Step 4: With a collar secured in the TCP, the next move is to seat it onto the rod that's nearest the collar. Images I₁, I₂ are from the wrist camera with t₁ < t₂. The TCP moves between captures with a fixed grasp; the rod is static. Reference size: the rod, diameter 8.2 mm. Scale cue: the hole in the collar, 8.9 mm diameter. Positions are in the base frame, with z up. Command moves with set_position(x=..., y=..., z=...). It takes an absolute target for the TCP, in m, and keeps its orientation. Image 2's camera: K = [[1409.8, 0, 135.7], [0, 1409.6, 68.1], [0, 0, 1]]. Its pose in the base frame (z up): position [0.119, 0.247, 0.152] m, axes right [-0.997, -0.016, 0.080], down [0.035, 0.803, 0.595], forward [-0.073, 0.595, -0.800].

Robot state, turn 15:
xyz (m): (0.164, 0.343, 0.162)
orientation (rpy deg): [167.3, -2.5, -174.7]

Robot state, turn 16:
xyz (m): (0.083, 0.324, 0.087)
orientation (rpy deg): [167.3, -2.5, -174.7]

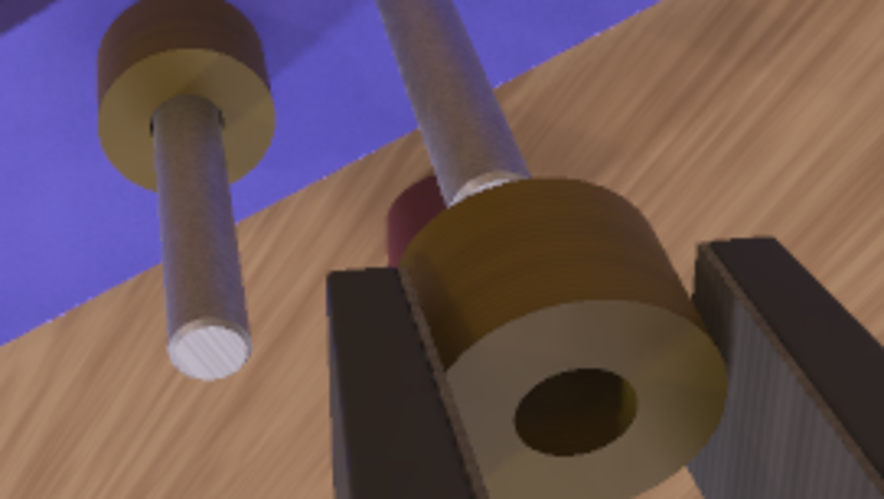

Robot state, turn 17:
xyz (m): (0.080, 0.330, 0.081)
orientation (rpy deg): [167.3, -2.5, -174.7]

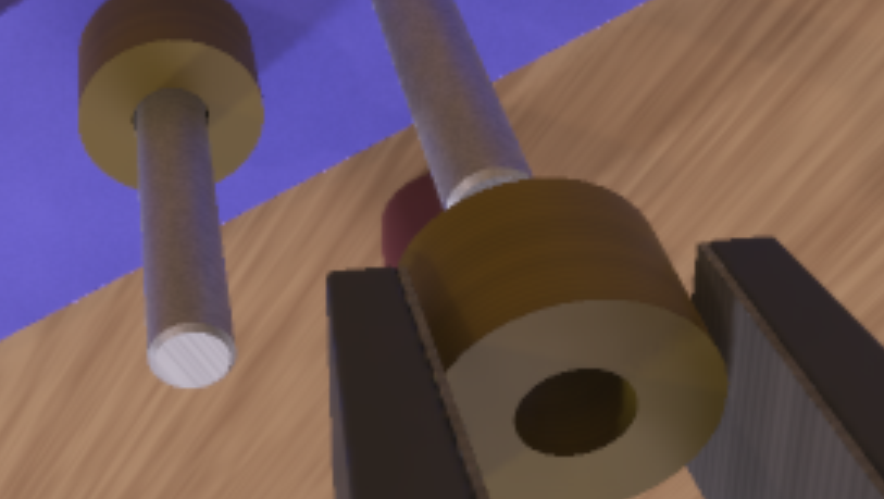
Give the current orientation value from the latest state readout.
[167.3, -2.5, -174.7]

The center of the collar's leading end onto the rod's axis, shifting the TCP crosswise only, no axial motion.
set_position(x=0.080, y=0.330, z=0.081)

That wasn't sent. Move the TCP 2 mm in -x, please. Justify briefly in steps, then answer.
Now at (0.080, 0.330, 0.081)
Move by (-0.002, 0.000, 0.000)
x: 0.080 - 0.002 = 0.078
y: 0.330 + 0.000 = 0.330
z: 0.081 + 0.000 = 0.081
=> set_position(x=0.078, y=0.330, z=0.081)

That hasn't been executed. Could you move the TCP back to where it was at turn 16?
set_position(x=0.083, y=0.324, z=0.087)
